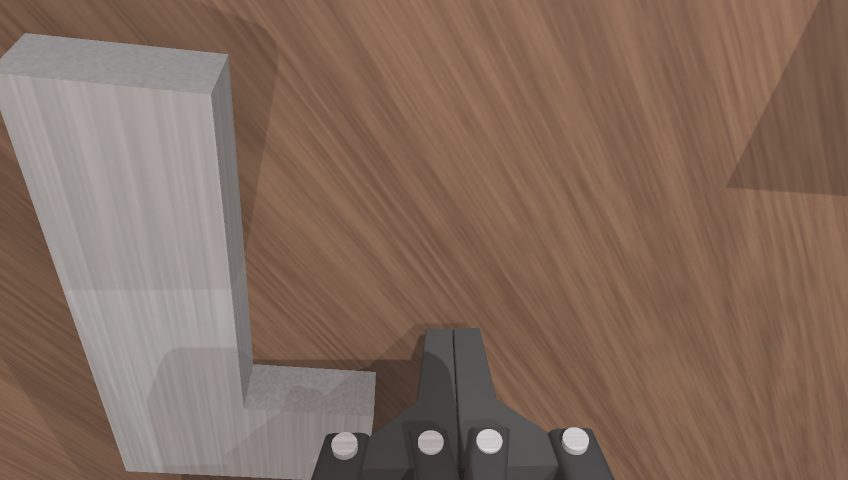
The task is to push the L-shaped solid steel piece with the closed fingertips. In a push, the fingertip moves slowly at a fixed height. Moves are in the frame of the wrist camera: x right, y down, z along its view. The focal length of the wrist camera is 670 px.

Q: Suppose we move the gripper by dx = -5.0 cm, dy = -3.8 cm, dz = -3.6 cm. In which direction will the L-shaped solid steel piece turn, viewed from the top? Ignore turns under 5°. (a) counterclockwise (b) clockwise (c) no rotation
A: a
